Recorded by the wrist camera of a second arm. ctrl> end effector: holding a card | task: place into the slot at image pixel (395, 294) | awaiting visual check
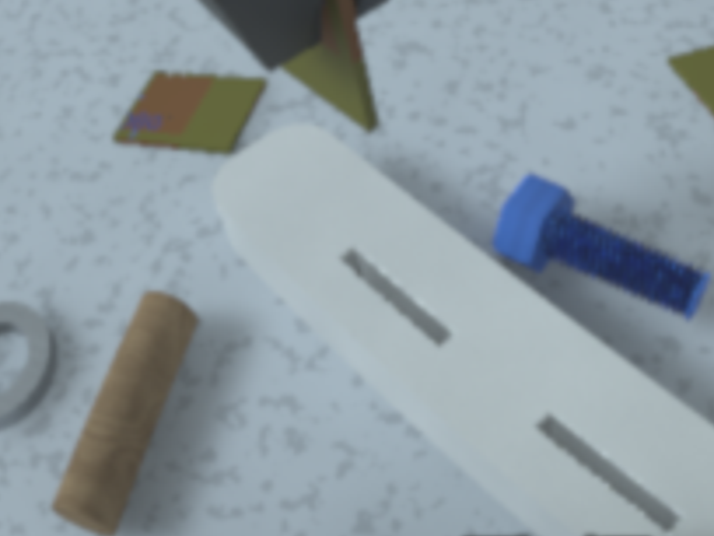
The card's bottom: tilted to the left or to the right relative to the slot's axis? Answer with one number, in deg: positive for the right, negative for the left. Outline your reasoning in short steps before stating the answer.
Bottom at (324, 93)
10 mm back along its center line: (310, 43)
If it were straight, that would be at (313, 40)
The difference has a component of 3.9 px to the left
At about 7.04 px/mm, that's 3.9 / 7.04 = 0.6 mm
Its top leans asin(0.6 / 10) = 3° that way, so its bottom points to the right
=> 3
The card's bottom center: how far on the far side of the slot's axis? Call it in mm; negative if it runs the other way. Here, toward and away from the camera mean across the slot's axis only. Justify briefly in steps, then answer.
Bottom at (324, 93), slot at (395, 294)
Gap along the axis ≈ 31.6 mm
Pushed straight in, it lands at (353, 229)
Its miss has a component of 72.6 px further from the camera
Scale that way ≈ 4.6 px/mm
Offset = 72.6 / 4.6 = 15.8 mm
=> 15.8
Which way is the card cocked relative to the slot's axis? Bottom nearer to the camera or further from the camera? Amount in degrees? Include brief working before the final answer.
If it were straight, the card would be seen about 50° from end-on
It's seen about 48° from end-on
Its top leans 50 - 48 = 2° nearer to the camera, so its bottom points further from the camera
=> further, 2 degrees
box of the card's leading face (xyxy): [273, 57, 381, 135]
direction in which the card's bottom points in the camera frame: [0.00, 0.60, 0.80]
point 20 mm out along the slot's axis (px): (379, 215)
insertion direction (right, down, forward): [-0.04, 0.65, 0.76]
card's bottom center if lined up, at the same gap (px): (369, 160)
